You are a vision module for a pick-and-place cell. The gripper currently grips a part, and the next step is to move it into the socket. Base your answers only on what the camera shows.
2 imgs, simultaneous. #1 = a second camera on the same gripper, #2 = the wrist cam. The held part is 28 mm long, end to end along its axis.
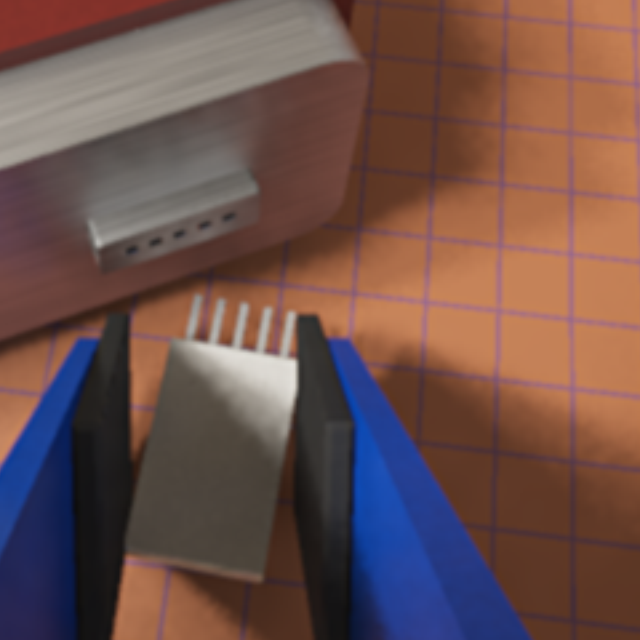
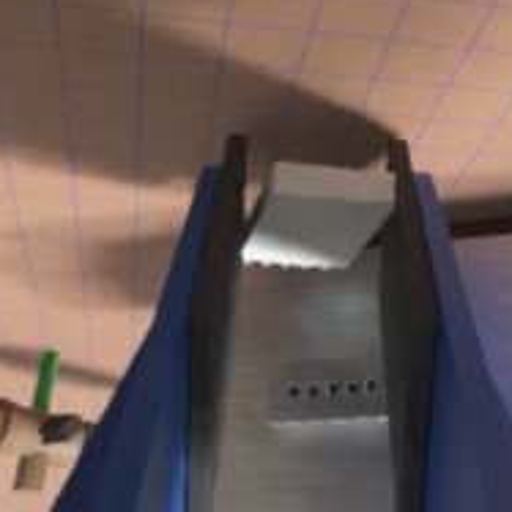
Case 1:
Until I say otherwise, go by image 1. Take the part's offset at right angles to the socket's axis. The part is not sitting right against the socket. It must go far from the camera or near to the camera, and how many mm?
Near to the camera, by 14.6 mm.
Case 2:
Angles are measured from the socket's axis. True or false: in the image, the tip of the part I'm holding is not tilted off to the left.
True
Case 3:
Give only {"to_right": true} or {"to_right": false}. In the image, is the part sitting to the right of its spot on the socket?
{"to_right": true}
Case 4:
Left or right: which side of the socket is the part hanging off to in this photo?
right
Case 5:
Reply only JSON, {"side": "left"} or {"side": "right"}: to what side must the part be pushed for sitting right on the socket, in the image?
{"side": "left"}
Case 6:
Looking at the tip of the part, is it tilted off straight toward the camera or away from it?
Away
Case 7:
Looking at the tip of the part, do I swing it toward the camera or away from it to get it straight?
Toward
